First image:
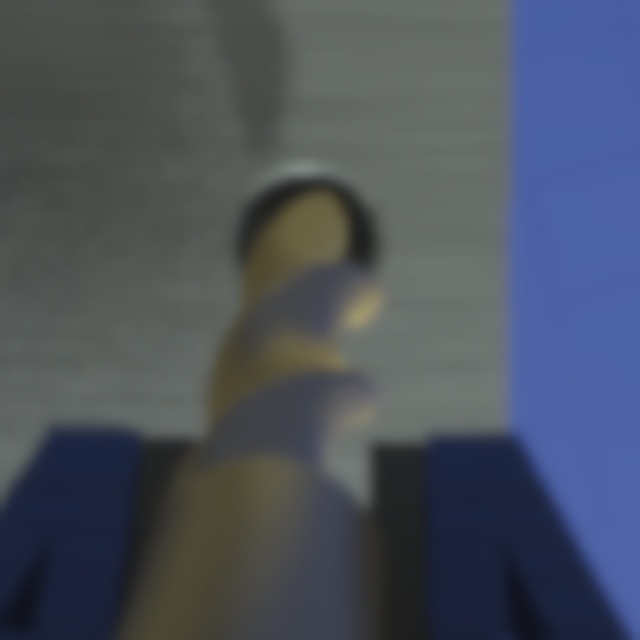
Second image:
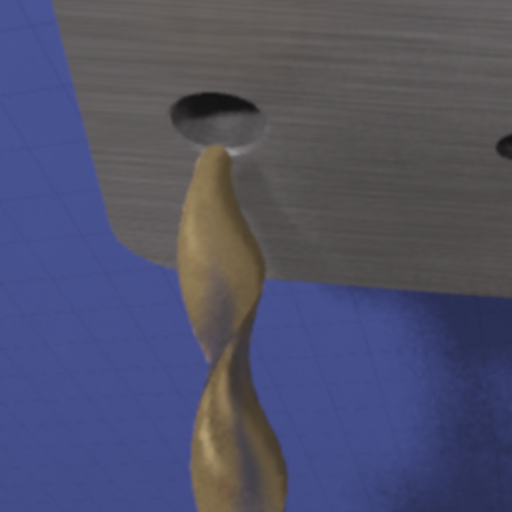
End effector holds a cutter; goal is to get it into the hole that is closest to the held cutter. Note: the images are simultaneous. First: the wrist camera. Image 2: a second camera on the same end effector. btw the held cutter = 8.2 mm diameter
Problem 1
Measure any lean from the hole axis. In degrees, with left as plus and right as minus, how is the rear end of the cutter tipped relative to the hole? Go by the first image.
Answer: +10°
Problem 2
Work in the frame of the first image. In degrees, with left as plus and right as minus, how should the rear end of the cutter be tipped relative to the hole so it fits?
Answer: -10°
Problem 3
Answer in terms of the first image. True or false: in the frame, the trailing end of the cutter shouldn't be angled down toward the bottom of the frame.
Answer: True
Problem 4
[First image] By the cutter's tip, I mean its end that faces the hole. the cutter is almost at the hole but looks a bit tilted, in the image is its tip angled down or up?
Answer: its tip is angled up.
